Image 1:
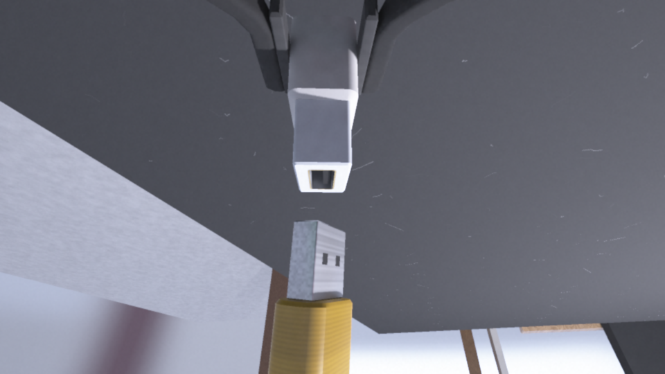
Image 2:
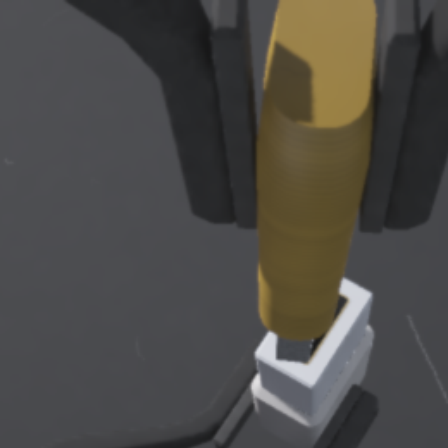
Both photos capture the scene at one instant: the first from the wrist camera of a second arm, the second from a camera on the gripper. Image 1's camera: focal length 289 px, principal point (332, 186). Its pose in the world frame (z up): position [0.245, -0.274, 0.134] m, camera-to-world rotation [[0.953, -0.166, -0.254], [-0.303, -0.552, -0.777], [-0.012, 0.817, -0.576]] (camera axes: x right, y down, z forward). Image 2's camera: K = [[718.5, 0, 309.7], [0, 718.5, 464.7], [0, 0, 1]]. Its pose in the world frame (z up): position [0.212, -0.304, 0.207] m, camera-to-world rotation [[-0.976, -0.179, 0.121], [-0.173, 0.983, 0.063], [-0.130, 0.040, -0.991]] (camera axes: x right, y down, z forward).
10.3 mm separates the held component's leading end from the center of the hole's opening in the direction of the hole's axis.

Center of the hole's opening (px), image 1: (322, 180)
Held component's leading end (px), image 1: (321, 226)
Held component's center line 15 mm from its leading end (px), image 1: (315, 318)
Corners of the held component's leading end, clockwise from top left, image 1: (293, 220), (318, 219), (346, 231), (324, 231)
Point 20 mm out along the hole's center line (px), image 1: (320, 283)
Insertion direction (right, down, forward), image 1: [0.00, -0.96, 0.29]
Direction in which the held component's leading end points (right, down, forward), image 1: [0.06, -0.96, 0.29]
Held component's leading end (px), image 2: (296, 320)
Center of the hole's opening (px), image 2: (314, 323)
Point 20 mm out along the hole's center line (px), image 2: (317, 253)
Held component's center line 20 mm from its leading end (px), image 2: (303, 244)
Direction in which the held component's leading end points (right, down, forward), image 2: [-0.06, 0.22, 0.97]
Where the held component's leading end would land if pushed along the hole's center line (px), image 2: (296, 351)
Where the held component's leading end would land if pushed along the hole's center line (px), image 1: (322, 171)
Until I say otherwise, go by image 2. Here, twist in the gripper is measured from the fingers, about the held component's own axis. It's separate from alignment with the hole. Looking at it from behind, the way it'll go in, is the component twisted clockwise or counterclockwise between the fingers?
clockwise
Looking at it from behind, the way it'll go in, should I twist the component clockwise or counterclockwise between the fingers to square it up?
counterclockwise
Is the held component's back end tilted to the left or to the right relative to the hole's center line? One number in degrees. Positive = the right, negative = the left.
3
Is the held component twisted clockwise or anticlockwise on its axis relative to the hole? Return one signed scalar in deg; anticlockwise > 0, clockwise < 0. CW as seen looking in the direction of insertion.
26
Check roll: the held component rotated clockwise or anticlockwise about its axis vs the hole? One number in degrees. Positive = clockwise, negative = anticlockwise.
-26
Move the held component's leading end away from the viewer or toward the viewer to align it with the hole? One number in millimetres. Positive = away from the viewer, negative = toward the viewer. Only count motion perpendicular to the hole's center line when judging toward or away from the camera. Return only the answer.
4.4
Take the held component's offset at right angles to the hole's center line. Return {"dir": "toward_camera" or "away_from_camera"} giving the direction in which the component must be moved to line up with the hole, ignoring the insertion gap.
{"dir": "away_from_camera"}
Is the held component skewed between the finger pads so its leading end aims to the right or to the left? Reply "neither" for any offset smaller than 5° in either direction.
neither
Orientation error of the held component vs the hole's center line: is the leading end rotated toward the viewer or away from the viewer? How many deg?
2° away
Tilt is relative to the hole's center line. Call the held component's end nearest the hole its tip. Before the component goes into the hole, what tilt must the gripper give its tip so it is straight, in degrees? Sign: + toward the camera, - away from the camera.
+2°
